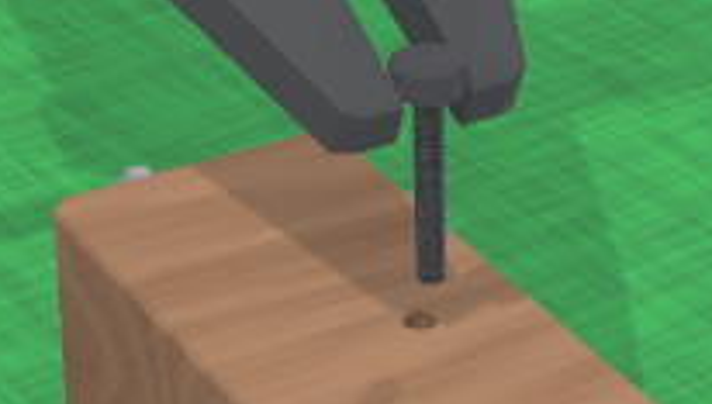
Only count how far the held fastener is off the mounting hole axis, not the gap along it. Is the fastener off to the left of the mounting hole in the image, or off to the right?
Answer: It's off to the right.
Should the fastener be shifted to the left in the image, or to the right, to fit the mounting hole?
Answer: It should be shifted to the left.
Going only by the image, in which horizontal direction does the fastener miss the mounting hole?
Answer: Rightward
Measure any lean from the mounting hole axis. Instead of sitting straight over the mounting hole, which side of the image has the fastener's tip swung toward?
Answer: Right
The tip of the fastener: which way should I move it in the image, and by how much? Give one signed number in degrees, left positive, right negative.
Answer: 2.8°
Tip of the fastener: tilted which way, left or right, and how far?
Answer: 2.8° to the right
